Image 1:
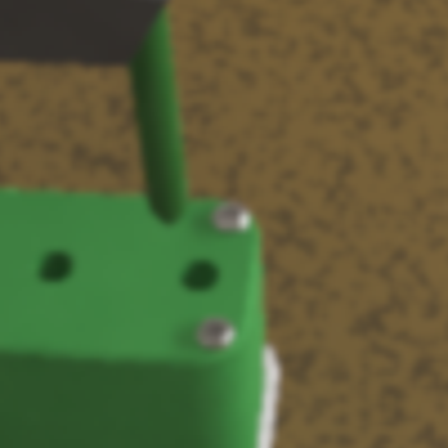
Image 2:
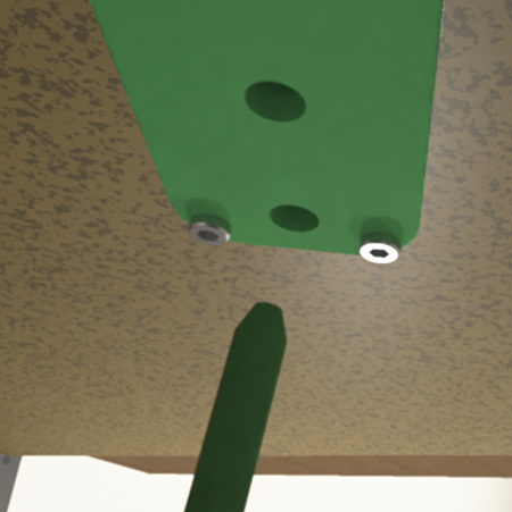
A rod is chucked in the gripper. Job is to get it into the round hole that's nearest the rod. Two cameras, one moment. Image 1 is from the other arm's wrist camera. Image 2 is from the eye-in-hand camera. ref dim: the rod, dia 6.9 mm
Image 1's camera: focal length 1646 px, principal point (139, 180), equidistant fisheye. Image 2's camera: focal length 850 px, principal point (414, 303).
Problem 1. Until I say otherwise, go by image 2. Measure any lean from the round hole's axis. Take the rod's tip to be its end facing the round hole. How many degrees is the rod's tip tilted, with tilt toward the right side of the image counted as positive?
4°
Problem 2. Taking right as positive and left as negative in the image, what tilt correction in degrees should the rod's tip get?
-4°
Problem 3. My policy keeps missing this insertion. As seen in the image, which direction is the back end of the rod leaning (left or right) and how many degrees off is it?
Left, 4 degrees
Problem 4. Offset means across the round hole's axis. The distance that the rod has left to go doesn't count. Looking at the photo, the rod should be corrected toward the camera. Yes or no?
No
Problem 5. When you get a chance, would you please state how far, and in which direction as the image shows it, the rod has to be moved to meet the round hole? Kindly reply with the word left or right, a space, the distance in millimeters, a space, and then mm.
right 1.2 mm
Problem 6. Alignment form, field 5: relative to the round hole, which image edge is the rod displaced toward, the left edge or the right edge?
Left edge
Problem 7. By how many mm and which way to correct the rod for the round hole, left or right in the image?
1.2 mm right
